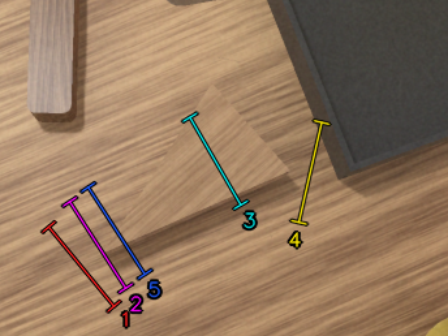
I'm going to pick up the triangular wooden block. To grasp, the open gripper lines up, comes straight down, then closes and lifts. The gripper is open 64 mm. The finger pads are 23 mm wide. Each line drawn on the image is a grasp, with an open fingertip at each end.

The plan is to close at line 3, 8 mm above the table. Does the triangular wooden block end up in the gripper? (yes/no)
no
